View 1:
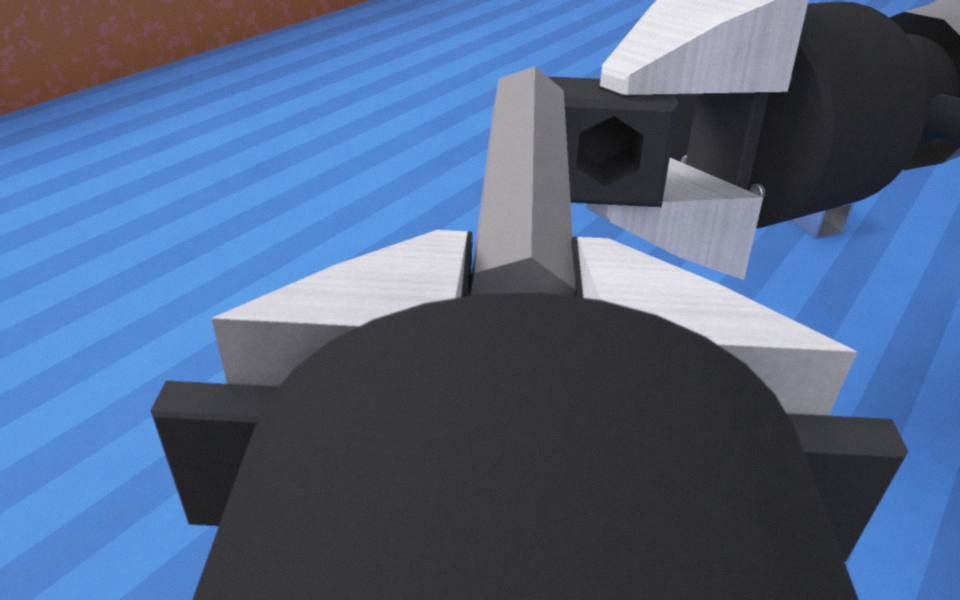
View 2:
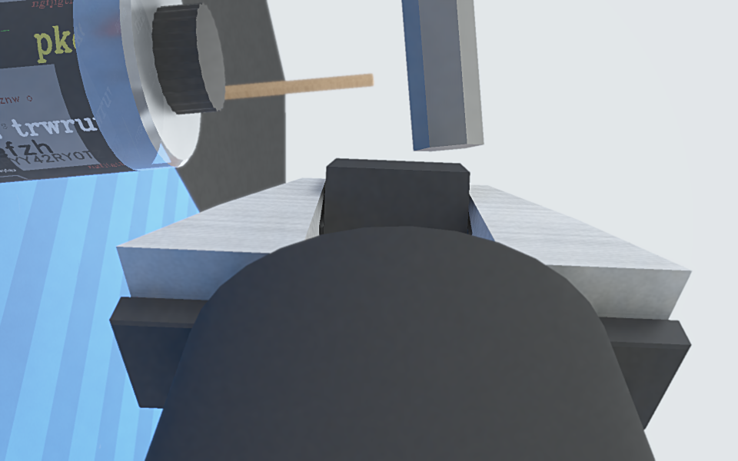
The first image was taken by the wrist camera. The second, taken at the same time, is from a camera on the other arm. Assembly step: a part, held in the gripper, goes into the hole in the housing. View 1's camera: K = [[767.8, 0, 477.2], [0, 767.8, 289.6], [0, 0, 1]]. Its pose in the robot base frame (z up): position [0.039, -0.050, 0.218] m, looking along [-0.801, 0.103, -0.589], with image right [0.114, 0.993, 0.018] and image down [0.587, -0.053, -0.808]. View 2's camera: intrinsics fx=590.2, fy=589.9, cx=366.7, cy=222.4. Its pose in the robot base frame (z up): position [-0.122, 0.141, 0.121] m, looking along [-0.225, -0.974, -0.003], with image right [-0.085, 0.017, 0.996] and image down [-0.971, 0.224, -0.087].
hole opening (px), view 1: (609, 151)
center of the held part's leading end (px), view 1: (527, 102)
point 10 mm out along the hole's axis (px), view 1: (614, 164)
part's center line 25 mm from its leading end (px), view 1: (525, 145)
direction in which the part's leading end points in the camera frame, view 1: [0.07, -0.58, 0.81]
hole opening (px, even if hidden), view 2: (400, 162)
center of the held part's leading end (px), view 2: (448, 148)
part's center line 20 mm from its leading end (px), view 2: (442, 71)
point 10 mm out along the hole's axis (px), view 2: (402, 118)
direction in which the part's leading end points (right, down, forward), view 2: [0.08, 1.00, 0.04]
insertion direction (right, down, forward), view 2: [-0.04, 1.00, 0.07]
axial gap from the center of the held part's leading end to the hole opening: 5.2 mm
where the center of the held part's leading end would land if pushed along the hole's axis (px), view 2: (447, 167)
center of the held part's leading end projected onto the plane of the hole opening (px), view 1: (527, 96)
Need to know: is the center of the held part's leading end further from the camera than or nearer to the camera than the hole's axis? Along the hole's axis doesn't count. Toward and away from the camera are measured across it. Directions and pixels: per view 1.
nearer
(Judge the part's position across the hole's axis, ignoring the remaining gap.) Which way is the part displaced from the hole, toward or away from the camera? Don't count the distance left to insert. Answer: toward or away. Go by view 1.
toward
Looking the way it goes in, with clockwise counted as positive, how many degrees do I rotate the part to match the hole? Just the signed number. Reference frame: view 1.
-7
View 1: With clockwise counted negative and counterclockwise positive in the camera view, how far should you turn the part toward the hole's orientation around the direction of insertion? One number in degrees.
+7°
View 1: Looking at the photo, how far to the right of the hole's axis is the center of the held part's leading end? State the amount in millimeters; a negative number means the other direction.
-17.5
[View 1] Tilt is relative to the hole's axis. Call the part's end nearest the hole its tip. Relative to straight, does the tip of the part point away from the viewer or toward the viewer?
toward
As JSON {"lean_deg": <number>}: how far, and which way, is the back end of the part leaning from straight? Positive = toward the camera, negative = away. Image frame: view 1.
{"lean_deg": -6}
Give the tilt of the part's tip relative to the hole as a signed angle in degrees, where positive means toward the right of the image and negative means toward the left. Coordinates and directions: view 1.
+3°
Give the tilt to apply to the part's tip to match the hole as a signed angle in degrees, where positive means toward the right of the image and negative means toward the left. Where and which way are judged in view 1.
-3°
